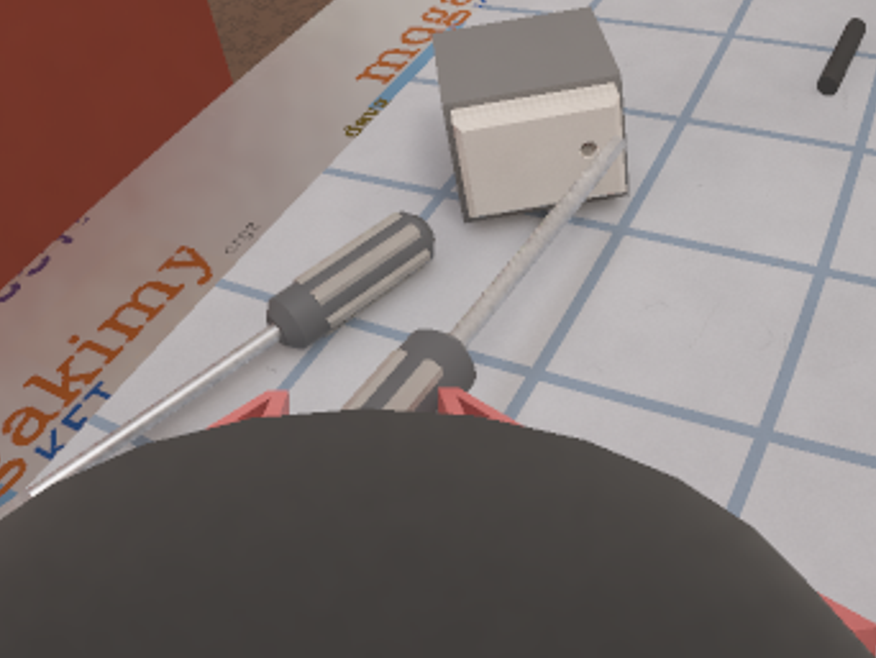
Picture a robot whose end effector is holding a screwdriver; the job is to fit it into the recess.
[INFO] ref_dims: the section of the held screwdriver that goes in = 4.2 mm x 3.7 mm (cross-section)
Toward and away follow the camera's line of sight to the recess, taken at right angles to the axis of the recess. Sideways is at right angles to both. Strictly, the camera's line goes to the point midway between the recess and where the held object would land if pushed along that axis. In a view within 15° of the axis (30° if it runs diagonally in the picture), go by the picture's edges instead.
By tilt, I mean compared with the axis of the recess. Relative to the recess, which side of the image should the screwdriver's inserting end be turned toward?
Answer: Left
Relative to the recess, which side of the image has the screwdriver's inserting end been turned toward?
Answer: Right
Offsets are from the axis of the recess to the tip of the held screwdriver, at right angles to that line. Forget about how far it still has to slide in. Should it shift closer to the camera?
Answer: No
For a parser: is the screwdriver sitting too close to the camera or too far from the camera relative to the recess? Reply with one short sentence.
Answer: It is too close to the camera.
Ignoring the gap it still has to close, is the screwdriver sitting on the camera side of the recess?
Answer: Yes
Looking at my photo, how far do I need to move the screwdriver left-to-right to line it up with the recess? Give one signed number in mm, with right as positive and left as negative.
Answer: -7.3 mm
